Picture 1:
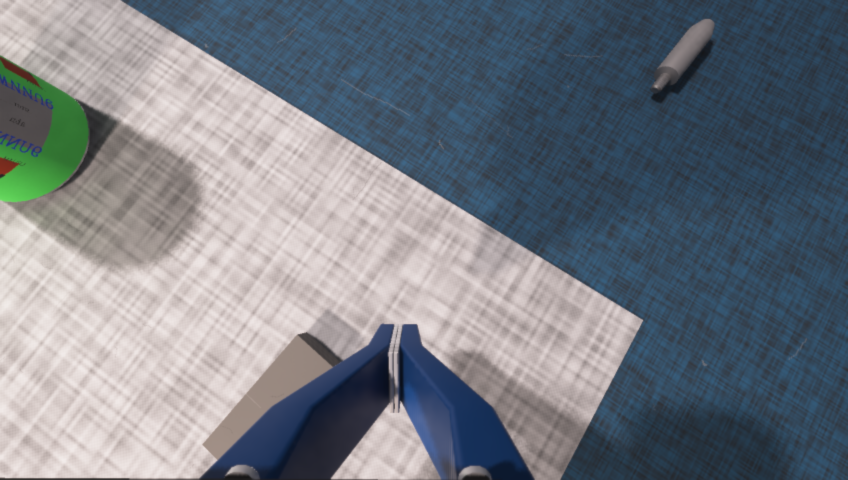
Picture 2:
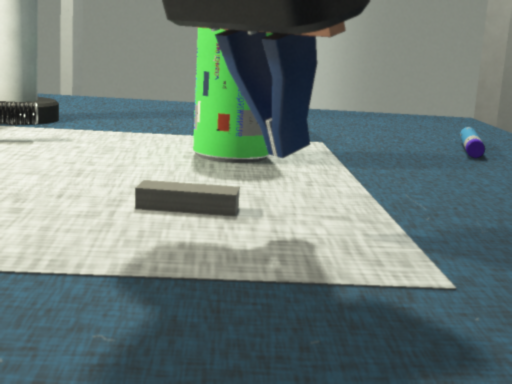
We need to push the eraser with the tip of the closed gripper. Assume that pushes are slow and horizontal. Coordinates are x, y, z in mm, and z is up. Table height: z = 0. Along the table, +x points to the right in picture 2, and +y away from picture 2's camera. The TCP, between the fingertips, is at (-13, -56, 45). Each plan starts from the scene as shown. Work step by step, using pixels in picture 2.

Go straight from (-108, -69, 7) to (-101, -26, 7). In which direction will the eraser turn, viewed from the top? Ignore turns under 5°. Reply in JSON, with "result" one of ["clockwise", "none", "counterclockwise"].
Center of mass: (188, 197)
Path: (113, 211) to (138, 195)
Looking along the push, its line passes 29 mm left of the center of mass.
Pushing on the left turns it clockwise.
Answer: {"result": "clockwise"}

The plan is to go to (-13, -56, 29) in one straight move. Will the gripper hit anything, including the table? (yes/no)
Path of the gripper's tip: (289, 149) to (287, 178)
Height above the table: 45 mm to 29 mm
Nothing is in the way.
Answer: no

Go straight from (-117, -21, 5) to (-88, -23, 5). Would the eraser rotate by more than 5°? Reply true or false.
Center of mass: (188, 197)
Path: (113, 194) to (159, 198)
The line of the push goes through the center of mass.
That leaves almost no lever to turn it.
Answer: false

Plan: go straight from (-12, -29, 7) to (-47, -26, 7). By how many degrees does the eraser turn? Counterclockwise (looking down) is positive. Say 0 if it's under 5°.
Center of mass: (188, 197)
Path: (284, 204) to (227, 200)
The line of the push goes through the center of mass.
That leaves almost no lever to turn it.
Answer: 0
